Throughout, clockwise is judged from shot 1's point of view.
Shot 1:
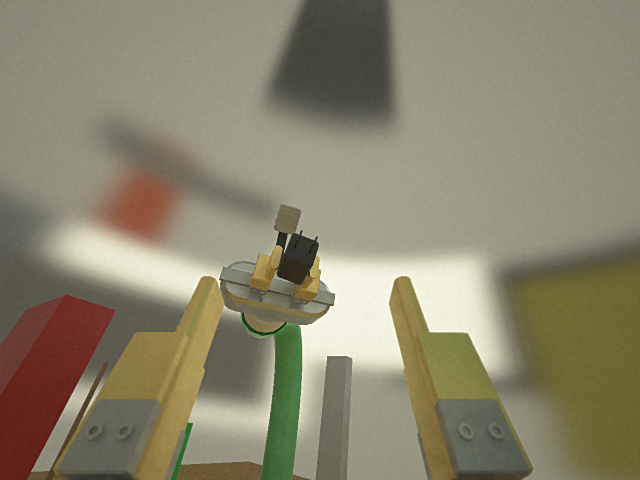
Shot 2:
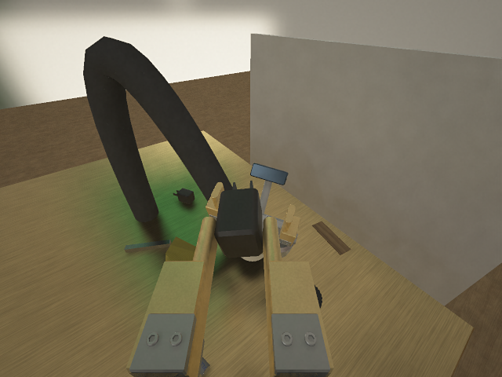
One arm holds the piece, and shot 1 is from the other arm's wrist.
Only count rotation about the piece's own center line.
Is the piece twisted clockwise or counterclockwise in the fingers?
Clockwise
